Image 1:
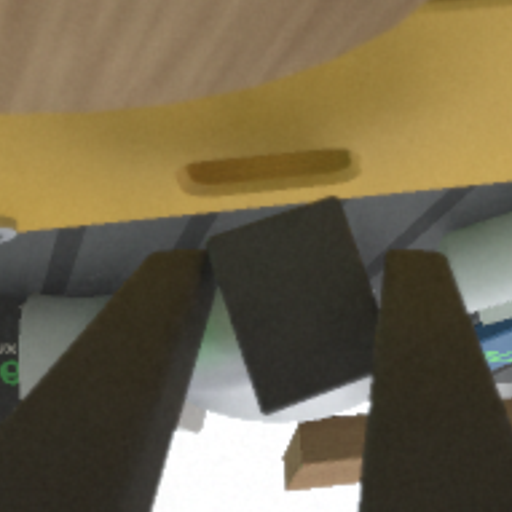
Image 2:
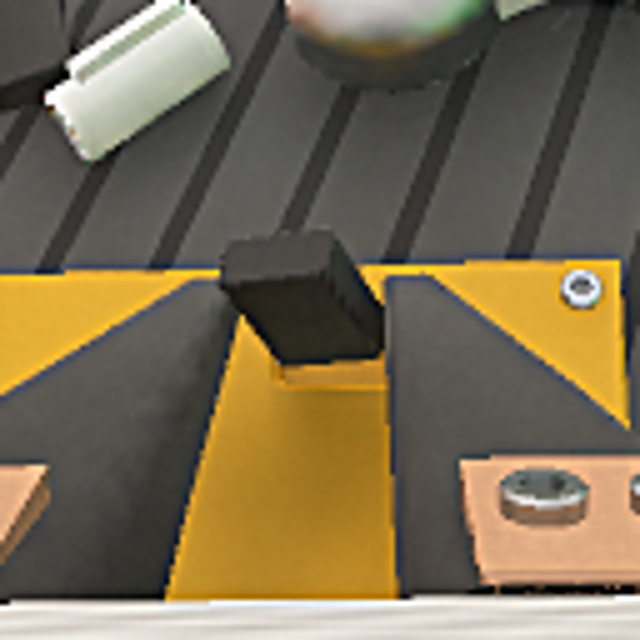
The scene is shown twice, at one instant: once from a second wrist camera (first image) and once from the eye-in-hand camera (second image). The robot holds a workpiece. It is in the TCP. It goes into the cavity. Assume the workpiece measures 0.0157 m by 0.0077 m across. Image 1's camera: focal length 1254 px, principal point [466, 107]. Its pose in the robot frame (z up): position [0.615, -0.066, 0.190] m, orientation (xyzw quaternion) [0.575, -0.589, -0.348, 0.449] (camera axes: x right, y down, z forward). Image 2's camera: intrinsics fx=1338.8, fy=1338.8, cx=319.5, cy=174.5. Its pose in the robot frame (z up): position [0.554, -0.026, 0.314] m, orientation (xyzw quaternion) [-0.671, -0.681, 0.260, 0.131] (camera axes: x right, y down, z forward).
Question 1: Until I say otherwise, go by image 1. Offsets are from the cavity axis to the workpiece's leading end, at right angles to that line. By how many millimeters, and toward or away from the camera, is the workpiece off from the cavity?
2 mm toward the camera.
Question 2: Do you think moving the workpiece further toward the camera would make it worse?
Yes
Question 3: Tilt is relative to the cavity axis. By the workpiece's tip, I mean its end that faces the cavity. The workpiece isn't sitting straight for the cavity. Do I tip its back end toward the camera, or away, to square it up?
Toward
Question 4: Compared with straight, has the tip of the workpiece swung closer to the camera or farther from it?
closer
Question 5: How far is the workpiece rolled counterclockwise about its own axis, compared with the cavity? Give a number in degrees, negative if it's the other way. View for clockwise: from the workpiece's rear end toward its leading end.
-3.4
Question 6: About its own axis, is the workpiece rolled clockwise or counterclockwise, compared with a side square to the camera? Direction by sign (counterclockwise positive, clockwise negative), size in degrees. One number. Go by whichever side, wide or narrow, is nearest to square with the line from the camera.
-3.3
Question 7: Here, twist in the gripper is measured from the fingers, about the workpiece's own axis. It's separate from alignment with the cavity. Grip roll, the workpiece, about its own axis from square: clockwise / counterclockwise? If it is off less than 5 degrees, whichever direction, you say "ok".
Clockwise
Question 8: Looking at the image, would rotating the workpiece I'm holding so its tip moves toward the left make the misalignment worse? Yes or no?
Yes
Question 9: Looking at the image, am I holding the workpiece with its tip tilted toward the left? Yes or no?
Yes
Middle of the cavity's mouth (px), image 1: [270, 173]
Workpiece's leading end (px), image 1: [271, 220]
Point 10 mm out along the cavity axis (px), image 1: [276, 256]
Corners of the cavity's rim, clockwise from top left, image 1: [181, 166], [350, 150], [352, 180], [194, 196]
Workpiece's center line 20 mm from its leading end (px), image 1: [329, 389]
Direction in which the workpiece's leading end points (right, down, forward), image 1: [-0.35, -0.92, 0.18]
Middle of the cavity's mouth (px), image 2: [341, 346]
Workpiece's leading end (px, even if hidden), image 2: [334, 341]
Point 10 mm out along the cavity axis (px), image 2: [330, 315]
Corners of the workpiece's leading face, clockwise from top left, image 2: [290, 325], [387, 316], [381, 358], [282, 367]
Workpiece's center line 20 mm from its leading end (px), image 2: [274, 257]
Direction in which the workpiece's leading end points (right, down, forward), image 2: [0.39, 0.62, 0.68]
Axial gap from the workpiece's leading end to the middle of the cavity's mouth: 6 mm
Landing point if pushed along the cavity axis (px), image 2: [341, 360]
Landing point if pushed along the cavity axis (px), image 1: [267, 167]
